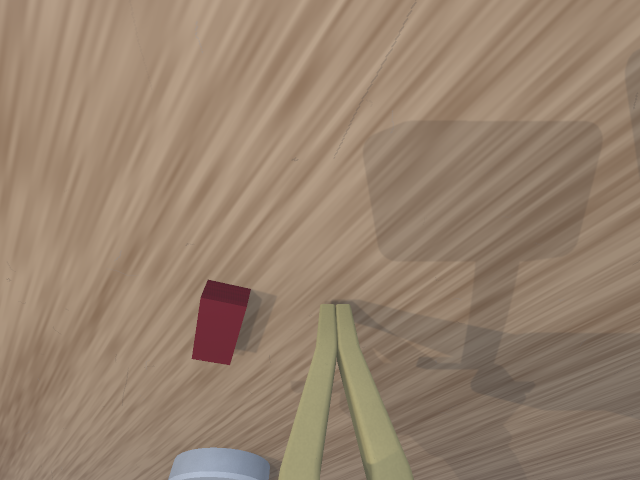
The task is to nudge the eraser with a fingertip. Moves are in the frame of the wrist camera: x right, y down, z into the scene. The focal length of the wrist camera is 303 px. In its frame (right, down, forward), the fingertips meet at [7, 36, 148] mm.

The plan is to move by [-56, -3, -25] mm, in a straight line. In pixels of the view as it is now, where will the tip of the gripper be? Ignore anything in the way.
[199, 320]

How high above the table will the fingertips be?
22 mm

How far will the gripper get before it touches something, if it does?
All the way
